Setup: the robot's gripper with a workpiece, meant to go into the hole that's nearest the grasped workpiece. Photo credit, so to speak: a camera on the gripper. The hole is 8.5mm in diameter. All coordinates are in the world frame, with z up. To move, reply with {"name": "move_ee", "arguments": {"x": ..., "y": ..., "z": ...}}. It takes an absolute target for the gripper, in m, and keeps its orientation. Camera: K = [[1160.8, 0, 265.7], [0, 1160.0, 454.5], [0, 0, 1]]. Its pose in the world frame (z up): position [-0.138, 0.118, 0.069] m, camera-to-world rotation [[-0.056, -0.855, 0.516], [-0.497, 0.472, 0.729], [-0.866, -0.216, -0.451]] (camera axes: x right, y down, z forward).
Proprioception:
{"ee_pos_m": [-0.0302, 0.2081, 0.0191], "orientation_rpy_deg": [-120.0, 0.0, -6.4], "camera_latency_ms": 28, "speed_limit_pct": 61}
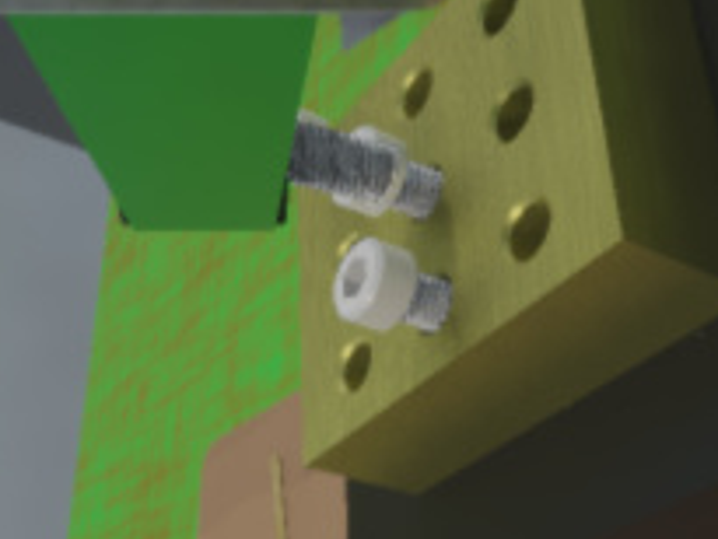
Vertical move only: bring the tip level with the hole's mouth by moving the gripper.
{"name": "move_ee", "arguments": {"x": -0.0302, "y": 0.2081, "z": -0.0042}}
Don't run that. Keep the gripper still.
{"name": "move_ee", "arguments": {"x": -0.0302, "y": 0.2081, "z": 0.0191}}
